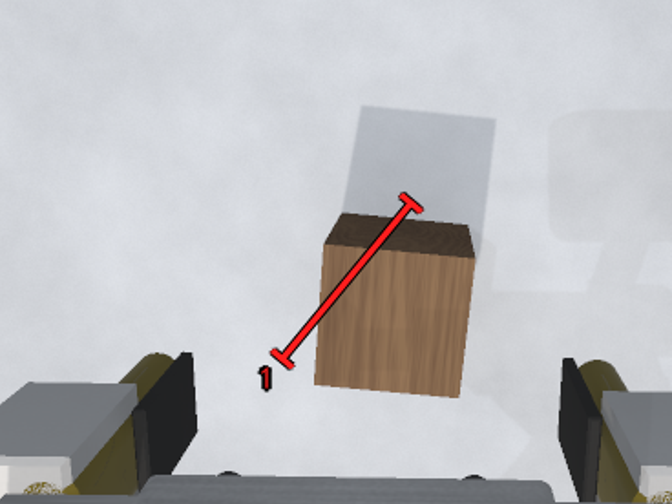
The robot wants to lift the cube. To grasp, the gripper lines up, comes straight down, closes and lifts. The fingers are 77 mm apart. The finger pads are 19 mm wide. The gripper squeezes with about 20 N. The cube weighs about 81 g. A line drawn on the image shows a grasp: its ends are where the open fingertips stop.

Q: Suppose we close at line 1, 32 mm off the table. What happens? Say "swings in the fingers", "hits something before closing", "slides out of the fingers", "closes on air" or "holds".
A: slides out of the fingers
